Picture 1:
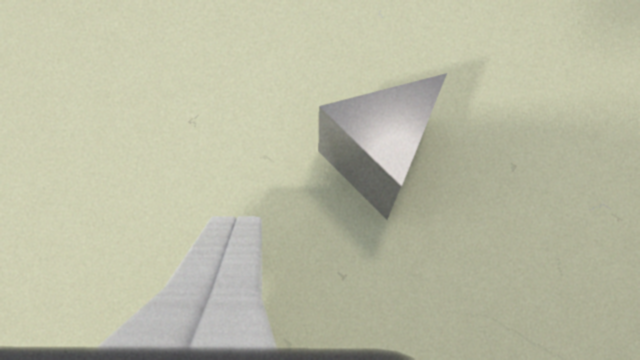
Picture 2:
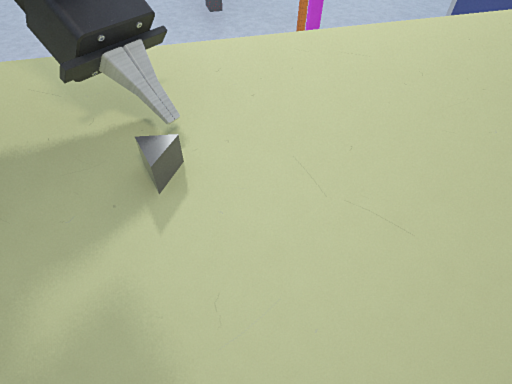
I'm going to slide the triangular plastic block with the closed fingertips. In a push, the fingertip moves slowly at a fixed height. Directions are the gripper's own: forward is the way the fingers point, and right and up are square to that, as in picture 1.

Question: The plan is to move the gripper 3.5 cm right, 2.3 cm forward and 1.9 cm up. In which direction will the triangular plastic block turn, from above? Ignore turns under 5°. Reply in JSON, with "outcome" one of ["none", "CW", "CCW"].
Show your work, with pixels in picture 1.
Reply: The push goes from [237, 222] to [362, 128].
In picture 1, it goes mostly right.
The center of mass is at [383, 142].
The push's line passes above the center of mass.
Pushing right, above the center of mass, turns it clockwise.
Answer: {"outcome": "CW"}

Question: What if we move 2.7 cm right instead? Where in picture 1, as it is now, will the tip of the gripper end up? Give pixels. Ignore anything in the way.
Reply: [338, 223]
